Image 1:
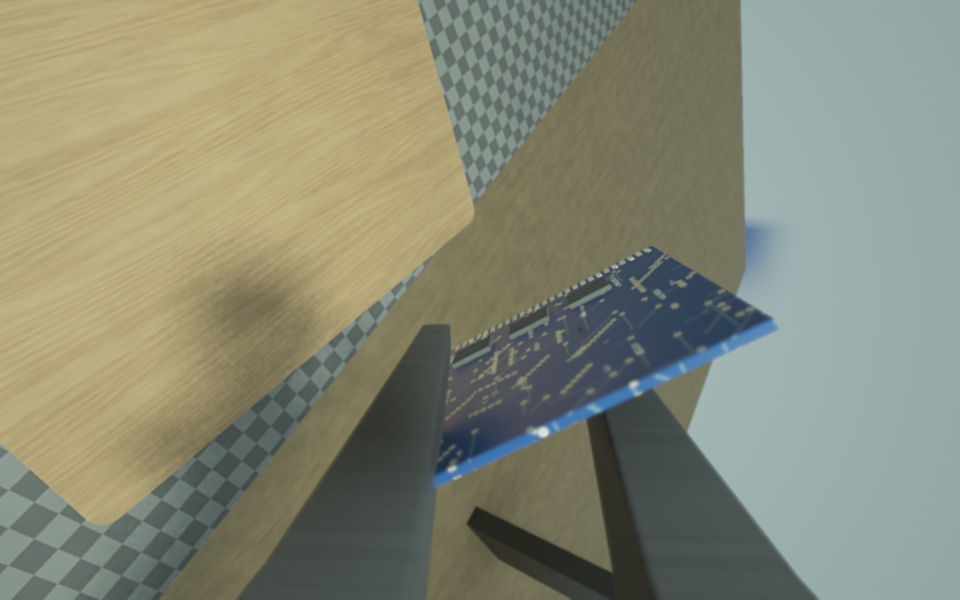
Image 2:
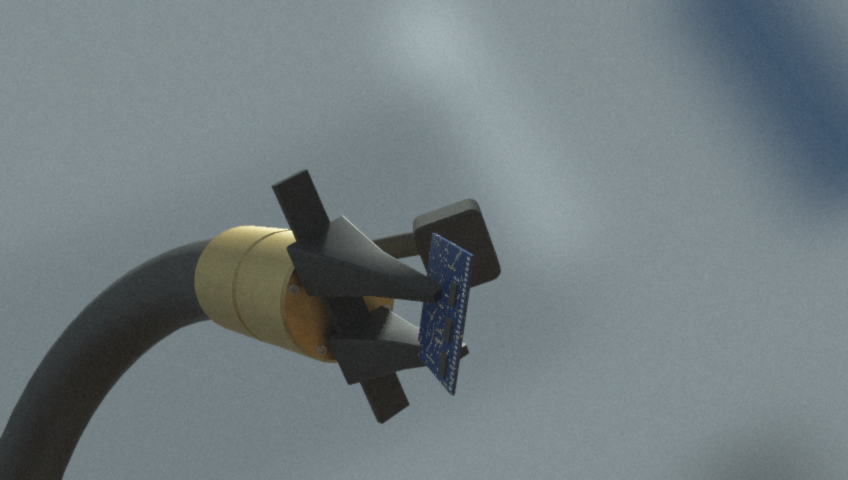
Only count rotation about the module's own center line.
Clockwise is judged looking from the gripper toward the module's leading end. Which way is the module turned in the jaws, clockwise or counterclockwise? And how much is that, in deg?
counterclockwise, 30°
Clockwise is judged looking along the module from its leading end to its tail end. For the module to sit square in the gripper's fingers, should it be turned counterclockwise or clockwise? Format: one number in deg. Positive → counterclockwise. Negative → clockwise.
30
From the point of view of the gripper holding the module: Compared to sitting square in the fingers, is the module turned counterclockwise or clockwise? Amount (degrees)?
counterclockwise, 30°
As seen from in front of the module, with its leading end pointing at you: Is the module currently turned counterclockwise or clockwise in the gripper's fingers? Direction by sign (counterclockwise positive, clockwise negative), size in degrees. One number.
-30
